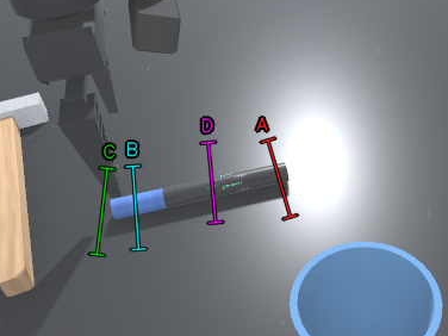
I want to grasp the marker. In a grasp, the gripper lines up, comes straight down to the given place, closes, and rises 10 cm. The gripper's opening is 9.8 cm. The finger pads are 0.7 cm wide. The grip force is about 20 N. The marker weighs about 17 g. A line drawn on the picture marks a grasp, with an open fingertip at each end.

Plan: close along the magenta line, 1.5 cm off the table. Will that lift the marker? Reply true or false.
false
